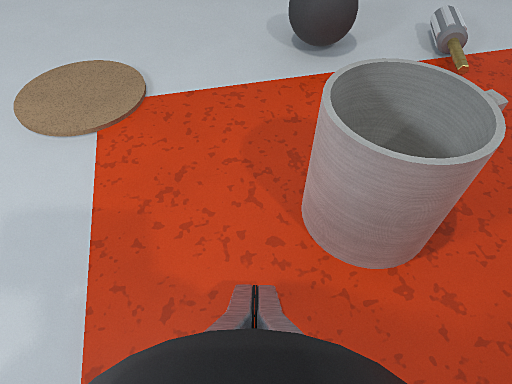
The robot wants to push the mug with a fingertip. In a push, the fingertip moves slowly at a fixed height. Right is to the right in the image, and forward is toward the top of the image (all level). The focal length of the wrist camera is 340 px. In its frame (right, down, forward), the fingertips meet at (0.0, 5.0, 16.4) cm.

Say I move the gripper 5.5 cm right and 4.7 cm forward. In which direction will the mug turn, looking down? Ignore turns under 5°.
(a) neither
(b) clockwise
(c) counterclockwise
a

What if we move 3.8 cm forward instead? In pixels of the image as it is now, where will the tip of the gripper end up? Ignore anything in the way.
(255, 230)

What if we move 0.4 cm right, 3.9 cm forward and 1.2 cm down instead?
(261, 239)

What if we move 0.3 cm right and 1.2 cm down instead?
(259, 305)
